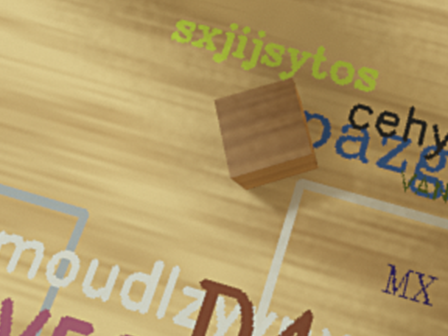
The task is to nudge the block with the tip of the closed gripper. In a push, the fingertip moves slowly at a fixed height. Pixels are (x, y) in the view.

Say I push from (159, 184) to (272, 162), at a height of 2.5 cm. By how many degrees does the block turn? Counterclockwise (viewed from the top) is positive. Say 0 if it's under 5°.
54
